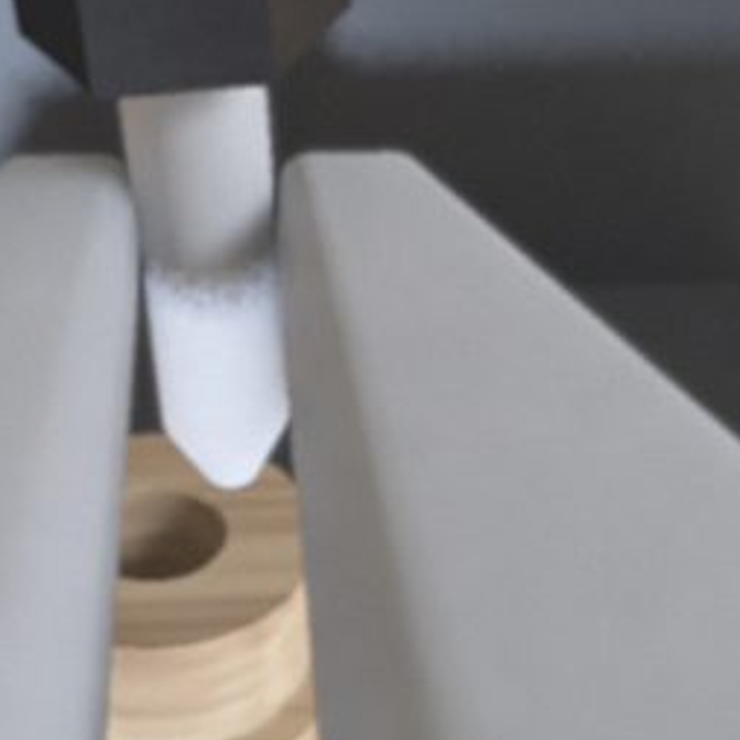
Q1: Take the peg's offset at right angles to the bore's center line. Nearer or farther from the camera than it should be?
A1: nearer

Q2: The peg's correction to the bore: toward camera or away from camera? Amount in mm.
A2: Away from camera, 4.5 mm.

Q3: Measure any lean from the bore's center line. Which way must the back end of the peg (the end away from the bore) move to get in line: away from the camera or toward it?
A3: Away from the camera

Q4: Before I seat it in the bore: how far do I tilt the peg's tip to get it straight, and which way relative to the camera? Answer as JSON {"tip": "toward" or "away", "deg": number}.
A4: {"tip": "toward", "deg": 5}

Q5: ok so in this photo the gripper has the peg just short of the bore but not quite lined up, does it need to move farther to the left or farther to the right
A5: farther to the left

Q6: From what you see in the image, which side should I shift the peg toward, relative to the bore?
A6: The left

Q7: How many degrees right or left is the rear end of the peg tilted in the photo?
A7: 5° left.

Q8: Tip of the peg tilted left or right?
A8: Right

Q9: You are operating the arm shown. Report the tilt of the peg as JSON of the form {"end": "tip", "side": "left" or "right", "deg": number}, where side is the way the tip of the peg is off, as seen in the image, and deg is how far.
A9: {"end": "tip", "side": "right", "deg": 5}
